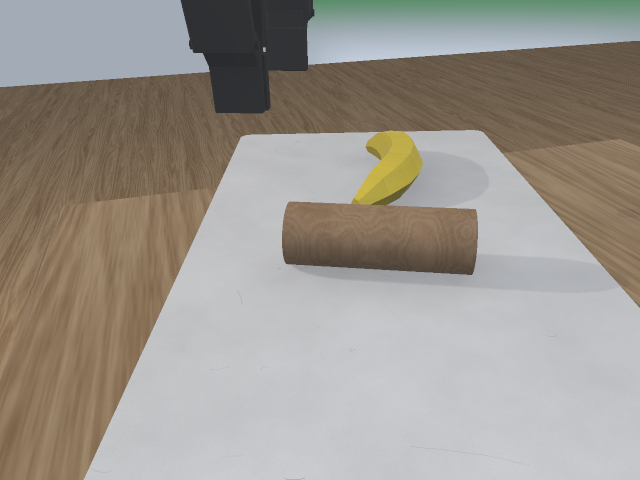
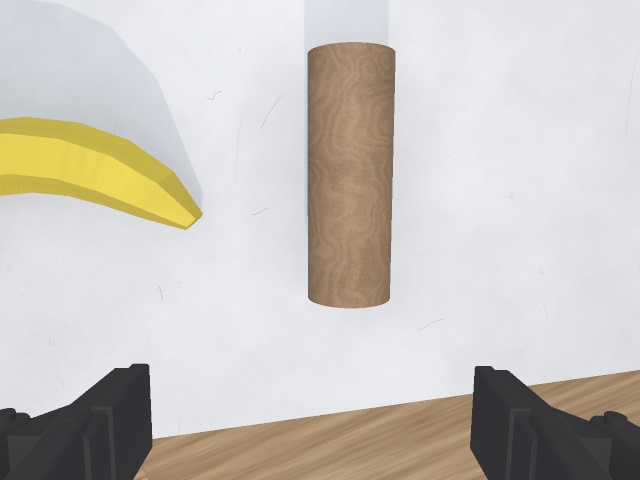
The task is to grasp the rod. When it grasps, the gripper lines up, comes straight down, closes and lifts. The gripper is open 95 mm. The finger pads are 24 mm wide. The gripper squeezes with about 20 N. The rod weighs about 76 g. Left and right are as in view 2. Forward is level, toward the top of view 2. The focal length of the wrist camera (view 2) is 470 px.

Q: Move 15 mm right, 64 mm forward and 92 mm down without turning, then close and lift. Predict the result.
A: It's held firmly, and lifts cleanly.

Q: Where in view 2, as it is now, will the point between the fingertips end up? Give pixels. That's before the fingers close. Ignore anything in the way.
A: (345, 183)

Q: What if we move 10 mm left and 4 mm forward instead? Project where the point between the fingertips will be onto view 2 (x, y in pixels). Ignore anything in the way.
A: (279, 392)

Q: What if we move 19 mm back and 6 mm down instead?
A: (312, 453)

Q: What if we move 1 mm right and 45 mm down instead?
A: (314, 349)

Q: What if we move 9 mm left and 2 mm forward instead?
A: (280, 401)
